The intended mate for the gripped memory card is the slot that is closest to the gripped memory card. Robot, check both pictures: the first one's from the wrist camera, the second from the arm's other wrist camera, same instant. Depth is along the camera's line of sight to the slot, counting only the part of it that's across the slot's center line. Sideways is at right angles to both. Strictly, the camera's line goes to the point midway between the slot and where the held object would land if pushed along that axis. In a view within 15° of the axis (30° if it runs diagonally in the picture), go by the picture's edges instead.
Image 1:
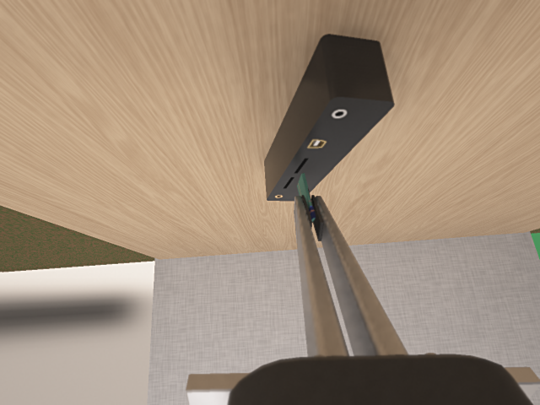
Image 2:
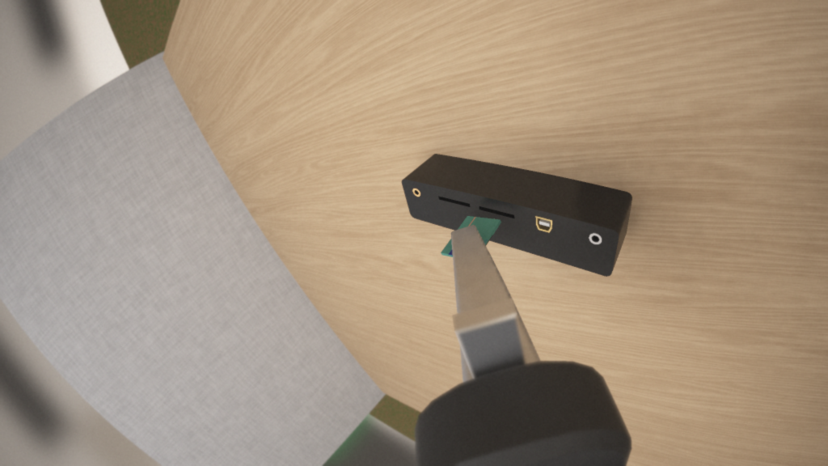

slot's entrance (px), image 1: (300, 166)
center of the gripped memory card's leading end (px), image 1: (300, 179)
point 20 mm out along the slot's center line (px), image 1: (303, 192)
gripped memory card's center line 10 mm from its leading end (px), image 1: (303, 192)
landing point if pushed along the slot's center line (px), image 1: (299, 168)
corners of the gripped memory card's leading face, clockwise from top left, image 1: (301, 173), (304, 172), (299, 185), (296, 185)
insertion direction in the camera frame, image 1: [-0.06, -0.95, 0.32]
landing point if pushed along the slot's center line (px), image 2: (490, 210)
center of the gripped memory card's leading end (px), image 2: (484, 218)
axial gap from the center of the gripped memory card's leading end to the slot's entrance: 9 mm
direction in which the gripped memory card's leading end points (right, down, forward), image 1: [-0.20, -0.94, 0.29]
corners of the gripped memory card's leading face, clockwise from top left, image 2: (467, 215), (500, 219), (501, 222), (468, 218)
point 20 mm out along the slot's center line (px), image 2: (480, 231)

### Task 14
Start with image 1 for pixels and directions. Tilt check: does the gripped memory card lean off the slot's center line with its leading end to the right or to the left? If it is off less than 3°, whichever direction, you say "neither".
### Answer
left

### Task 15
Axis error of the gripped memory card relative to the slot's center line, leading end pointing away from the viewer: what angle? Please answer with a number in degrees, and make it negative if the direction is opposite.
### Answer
-3
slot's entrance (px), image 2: (496, 212)
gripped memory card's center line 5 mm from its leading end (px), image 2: (480, 224)

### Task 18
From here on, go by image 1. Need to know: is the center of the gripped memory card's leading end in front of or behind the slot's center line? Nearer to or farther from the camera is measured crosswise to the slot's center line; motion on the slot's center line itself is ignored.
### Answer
behind

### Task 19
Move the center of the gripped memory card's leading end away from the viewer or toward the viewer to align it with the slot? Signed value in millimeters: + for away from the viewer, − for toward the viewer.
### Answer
-4

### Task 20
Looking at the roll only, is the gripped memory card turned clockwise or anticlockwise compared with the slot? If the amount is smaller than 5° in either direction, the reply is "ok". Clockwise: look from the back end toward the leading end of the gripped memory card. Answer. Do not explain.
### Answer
anticlockwise

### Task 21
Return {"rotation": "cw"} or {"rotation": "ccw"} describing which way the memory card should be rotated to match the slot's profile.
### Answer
{"rotation": "cw"}
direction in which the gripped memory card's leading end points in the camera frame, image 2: [0.56, -0.70, 0.45]

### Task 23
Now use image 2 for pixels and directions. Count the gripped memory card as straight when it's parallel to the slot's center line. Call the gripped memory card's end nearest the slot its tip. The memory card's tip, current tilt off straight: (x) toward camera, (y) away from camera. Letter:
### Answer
x

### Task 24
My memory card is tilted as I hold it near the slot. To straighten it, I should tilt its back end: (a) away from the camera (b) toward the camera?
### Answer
b

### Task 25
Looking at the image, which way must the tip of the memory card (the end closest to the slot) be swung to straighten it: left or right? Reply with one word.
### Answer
right

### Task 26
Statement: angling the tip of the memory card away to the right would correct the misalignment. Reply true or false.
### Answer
true

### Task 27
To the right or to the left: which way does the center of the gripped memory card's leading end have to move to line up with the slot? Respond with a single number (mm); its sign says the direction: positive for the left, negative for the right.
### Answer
-3
